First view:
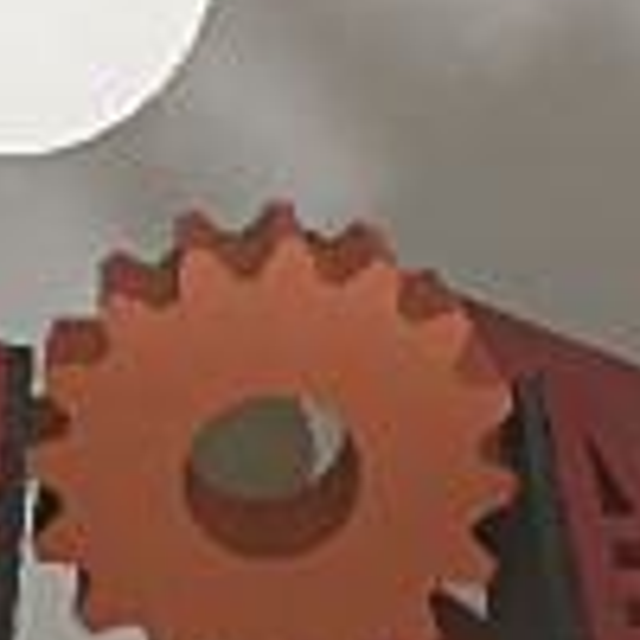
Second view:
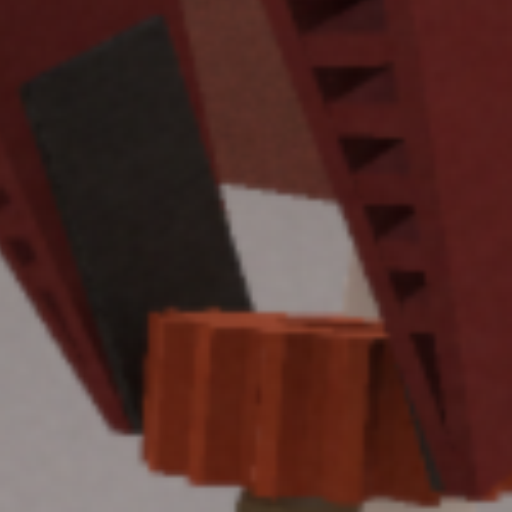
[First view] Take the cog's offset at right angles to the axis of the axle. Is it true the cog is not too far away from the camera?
Yes
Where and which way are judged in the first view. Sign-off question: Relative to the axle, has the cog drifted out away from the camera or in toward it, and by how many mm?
In toward the camera, 3.2 mm
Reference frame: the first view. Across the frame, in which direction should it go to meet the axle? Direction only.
left
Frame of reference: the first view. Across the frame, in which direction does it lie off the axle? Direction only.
right
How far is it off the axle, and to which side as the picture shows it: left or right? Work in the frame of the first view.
1.7 mm to the right
